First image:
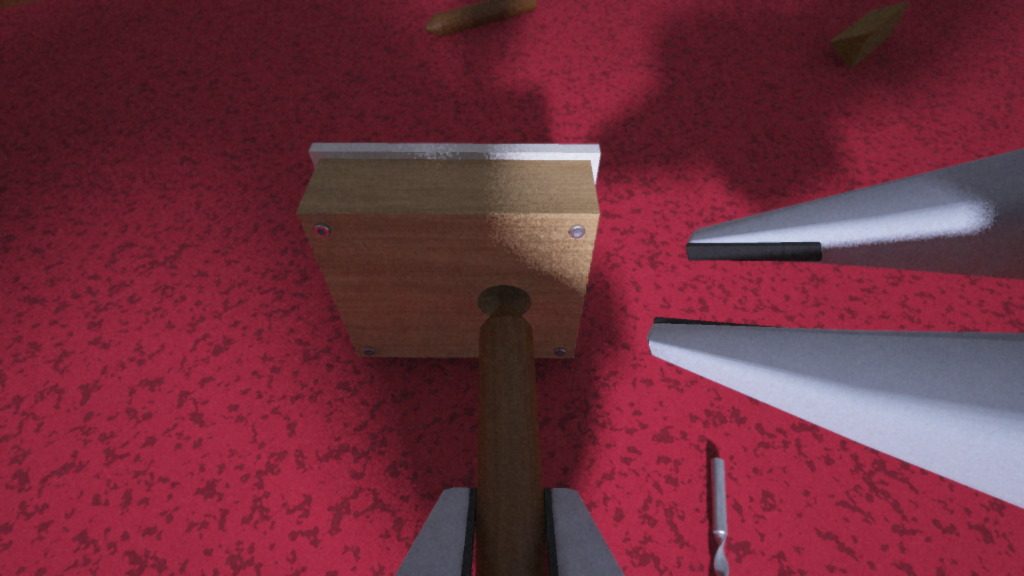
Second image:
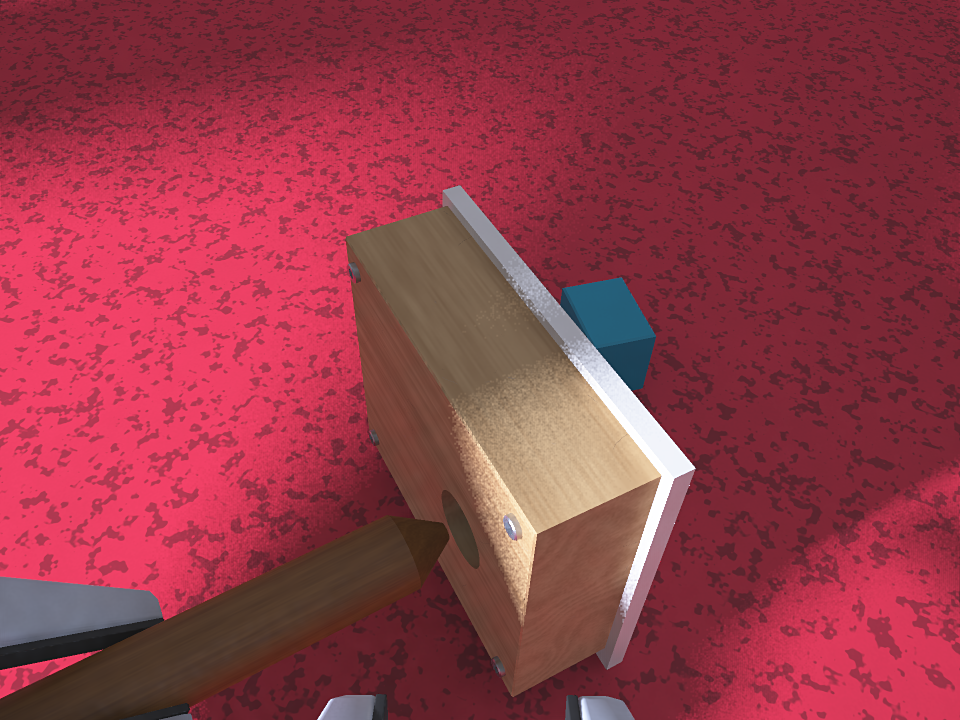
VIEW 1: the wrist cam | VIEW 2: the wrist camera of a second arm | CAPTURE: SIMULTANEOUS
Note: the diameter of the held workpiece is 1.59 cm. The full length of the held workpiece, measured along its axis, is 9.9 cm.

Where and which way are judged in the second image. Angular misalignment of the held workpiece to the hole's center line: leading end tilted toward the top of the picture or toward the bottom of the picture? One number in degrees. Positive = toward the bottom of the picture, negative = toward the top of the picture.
-2.2
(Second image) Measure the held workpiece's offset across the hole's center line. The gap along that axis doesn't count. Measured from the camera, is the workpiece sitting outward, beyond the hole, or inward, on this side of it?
Inward
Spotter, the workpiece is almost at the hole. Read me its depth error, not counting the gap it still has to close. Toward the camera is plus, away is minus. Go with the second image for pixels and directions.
+3 mm
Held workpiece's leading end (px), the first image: (505, 306)
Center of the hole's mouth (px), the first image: (504, 302)
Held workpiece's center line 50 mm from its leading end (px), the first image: (509, 467)
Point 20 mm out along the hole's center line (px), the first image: (503, 355)
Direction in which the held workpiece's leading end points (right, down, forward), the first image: [-0.03, -0.77, 0.64]
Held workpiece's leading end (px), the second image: (445, 530)
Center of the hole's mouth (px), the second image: (460, 529)
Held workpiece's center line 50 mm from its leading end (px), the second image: (203, 650)
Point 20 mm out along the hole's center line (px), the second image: (370, 569)
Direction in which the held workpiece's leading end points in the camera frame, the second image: [0.87, -0.37, 0.33]
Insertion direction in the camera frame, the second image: [0.88, -0.33, 0.33]
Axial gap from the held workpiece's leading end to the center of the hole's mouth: 4 mm
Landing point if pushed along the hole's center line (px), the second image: (460, 523)
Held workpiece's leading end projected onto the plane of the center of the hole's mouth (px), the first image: (505, 297)
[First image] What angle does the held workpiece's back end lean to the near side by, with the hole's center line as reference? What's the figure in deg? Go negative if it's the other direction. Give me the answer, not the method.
-1.2
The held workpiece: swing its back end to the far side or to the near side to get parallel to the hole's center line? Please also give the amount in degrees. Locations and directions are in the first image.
Near side, 1.2°
